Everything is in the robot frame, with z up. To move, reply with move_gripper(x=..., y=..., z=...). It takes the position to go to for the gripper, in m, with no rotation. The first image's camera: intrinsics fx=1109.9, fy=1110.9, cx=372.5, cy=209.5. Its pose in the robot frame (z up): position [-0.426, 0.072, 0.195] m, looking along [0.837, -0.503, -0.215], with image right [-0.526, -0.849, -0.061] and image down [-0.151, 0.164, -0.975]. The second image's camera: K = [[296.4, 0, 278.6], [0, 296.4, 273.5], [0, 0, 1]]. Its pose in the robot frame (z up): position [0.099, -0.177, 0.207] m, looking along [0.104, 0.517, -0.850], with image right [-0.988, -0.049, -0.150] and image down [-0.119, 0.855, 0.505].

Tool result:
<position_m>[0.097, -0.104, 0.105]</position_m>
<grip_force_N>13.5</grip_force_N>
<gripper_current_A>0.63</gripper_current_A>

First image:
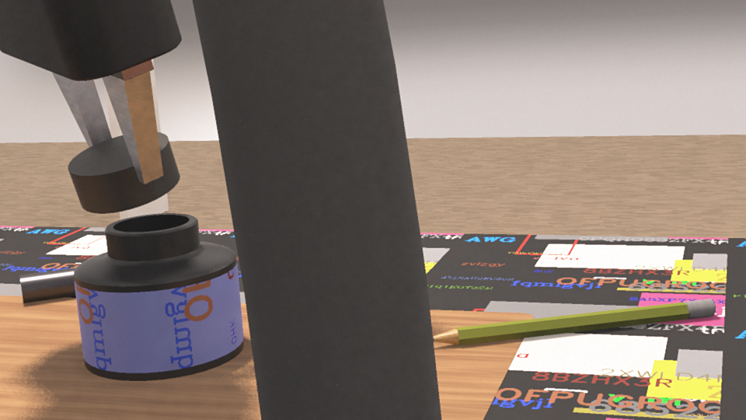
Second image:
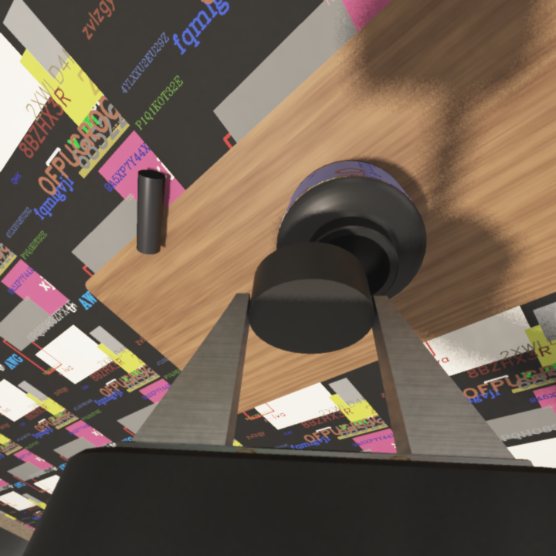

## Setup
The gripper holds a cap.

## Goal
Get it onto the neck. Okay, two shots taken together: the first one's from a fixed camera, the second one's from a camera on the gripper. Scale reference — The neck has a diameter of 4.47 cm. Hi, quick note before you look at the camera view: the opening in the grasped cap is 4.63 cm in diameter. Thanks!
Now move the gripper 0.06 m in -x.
move_gripper(x=0.037, y=-0.104, z=0.105)
